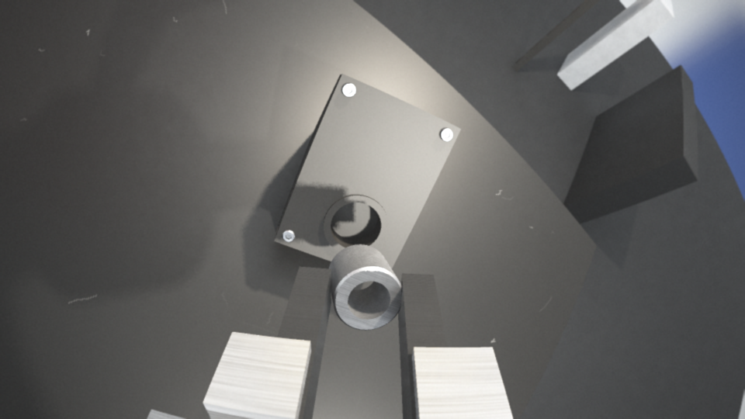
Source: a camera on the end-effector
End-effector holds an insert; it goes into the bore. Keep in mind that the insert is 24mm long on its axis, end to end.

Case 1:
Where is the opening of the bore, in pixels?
(356, 226)
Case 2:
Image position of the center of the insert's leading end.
(358, 273)
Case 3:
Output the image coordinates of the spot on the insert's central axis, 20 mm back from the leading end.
(367, 295)
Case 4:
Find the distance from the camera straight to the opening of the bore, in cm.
17.3 cm
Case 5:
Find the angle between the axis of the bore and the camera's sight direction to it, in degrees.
22°
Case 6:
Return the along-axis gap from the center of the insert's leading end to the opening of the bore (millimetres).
36.2 mm
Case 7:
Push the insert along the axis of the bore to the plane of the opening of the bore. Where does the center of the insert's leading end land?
(351, 235)
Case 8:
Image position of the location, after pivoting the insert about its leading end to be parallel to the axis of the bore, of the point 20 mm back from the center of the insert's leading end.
(363, 302)
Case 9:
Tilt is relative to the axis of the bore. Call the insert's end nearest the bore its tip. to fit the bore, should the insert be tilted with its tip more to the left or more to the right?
right
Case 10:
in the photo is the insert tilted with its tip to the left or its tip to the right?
left
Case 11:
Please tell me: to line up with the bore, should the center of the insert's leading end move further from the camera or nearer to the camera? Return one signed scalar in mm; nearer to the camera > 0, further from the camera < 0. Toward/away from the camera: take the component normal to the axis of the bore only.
4.1
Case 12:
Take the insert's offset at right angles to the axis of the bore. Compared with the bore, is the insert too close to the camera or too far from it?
Too far
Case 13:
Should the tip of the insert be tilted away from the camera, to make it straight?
No
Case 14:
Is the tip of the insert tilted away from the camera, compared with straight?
Yes
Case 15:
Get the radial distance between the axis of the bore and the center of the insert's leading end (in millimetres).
5.0 mm
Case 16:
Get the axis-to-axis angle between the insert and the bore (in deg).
8°
